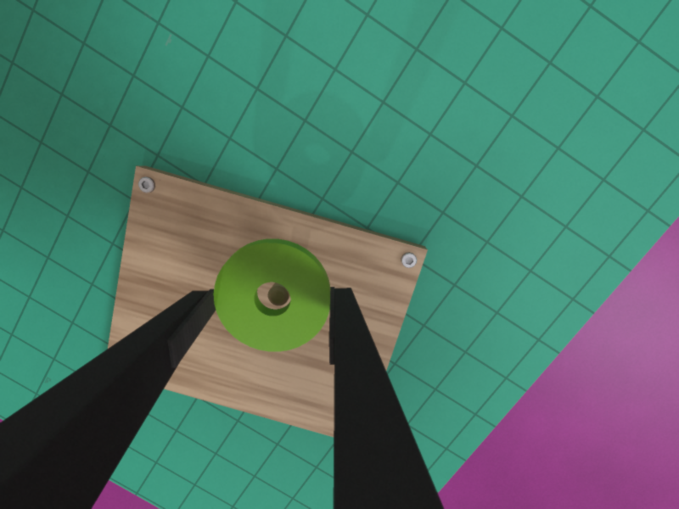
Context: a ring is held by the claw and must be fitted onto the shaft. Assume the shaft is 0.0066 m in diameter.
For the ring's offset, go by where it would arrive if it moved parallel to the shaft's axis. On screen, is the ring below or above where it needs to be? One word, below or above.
above

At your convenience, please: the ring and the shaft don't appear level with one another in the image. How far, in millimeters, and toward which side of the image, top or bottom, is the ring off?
Toward the top, 2 mm

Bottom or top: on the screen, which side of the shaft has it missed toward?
top

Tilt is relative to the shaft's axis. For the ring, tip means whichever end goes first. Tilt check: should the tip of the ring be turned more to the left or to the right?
right

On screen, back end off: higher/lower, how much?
Lower, 3°

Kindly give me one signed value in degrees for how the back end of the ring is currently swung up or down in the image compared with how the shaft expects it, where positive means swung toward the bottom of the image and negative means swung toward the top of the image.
+3°

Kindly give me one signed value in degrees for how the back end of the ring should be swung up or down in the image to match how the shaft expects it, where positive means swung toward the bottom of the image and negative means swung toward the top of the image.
-3°
